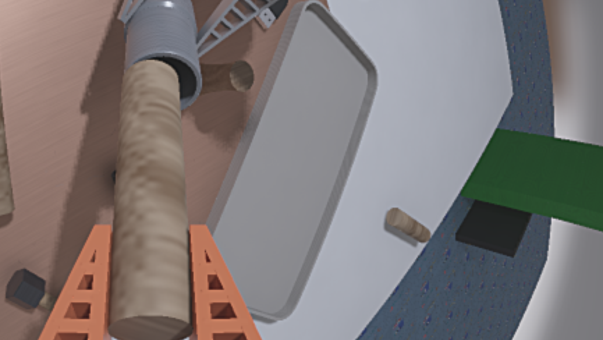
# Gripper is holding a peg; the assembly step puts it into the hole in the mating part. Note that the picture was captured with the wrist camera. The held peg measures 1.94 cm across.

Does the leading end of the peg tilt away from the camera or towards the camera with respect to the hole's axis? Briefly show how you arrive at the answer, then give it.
If it were straight, the peg would be seen about 35° from end-on
It's seen about 37° from end-on
Its rear end leans 37 - 35 = 2° away from the camera, so its leading end points towards the camera
So: towards
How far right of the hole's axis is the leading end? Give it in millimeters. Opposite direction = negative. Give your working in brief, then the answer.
Leading end at (150, 82), hole at (162, 85)
Gap along the axis ≈ 2.1 mm
Pushed straight in, it lands at (150, 79)
Its miss has a component of 12.2 px left
Scale that way ≈ 2.85 px/mm
Offset = 12.2 / 2.85 = 4.3 mm
So: -4.3
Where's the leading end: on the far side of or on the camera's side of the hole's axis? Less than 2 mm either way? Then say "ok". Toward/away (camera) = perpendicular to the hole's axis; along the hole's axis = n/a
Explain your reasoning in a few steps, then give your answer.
Leading end at (150, 82), hole at (162, 85)
Gap along the axis ≈ 2.1 mm
Pushed straight in, it lands at (150, 79)
Its miss has a component of 5.9 px towards the camera
Scale that way ≈ 2.31 px/mm
Offset = 5.9 / 2.31 = 2.6 mm
So: camera's side
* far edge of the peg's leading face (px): (151, 103)
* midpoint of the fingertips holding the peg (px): (150, 240)
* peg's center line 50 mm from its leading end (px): (150, 196)
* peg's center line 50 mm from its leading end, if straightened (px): (150, 190)
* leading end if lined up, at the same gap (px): (162, 88)
